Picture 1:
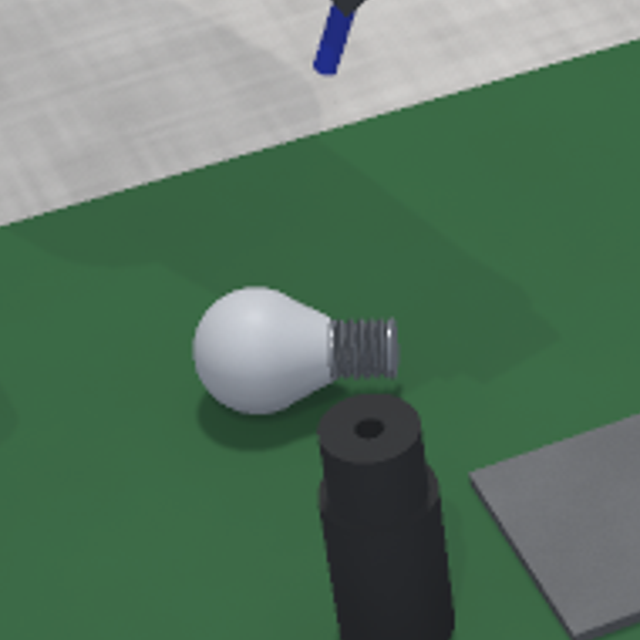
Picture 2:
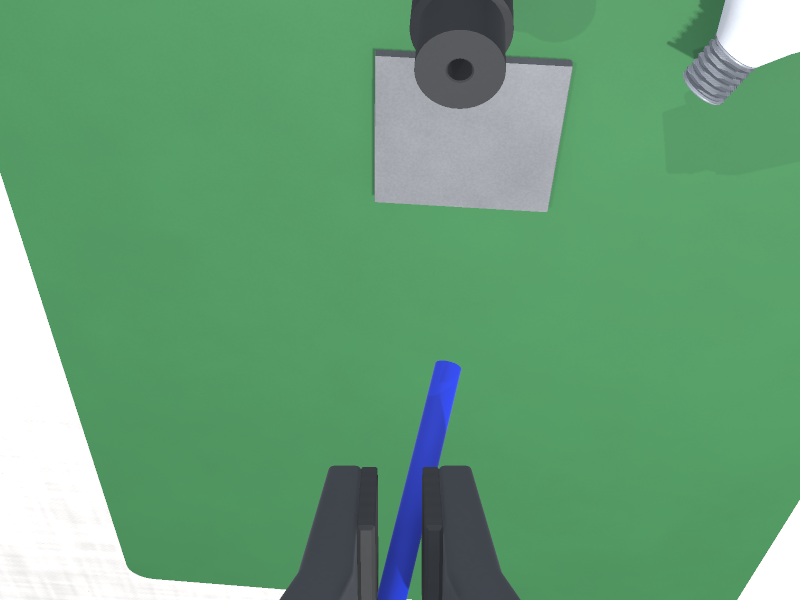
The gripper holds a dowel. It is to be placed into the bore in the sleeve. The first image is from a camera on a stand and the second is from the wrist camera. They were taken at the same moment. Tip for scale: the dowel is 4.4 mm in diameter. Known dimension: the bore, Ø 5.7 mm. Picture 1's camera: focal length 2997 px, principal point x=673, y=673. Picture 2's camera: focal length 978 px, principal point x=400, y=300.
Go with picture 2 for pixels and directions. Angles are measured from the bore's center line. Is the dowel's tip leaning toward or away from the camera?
It's leaning toward the camera.
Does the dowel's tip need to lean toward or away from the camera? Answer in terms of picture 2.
It needs to lean away from the camera.
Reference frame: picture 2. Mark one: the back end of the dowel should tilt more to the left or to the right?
right
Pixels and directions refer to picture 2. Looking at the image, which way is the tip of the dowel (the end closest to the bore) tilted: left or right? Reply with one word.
right
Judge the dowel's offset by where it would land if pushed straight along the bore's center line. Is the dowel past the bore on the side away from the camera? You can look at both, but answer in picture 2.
Yes
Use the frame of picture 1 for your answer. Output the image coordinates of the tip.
x=324, y=68
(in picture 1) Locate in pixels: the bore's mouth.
x=369, y=427
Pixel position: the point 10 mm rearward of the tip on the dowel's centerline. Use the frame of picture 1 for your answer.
x=338, y=23
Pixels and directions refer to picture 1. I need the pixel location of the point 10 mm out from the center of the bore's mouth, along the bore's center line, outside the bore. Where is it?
x=363, y=389
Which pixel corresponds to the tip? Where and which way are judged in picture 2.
x=448, y=366
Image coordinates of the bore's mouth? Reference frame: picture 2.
x=459, y=70
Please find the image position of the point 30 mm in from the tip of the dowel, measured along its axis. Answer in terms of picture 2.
x=404, y=546
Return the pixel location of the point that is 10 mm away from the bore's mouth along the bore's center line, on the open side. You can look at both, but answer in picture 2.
x=458, y=96
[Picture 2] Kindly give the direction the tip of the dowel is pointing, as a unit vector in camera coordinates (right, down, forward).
[0.24, -0.88, 0.42]
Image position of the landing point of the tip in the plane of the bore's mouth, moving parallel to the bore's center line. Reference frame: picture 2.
x=459, y=75
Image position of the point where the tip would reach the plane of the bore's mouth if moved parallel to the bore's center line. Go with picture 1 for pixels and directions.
x=374, y=425
